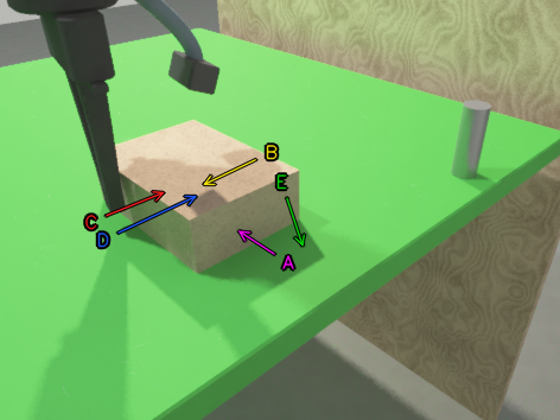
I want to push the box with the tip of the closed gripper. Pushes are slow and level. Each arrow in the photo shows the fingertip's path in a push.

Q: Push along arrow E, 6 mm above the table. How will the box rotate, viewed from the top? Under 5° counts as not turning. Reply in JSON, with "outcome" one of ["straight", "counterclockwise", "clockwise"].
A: {"outcome": "clockwise"}
